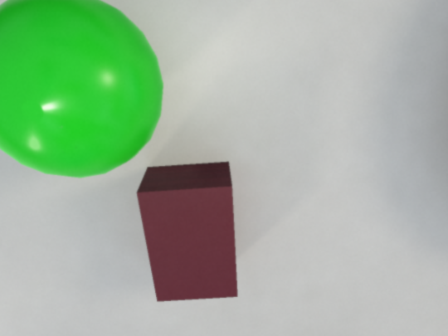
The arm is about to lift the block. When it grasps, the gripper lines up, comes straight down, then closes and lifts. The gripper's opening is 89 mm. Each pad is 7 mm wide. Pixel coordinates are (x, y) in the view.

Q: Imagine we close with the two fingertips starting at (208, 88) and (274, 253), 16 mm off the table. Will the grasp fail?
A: Yes.
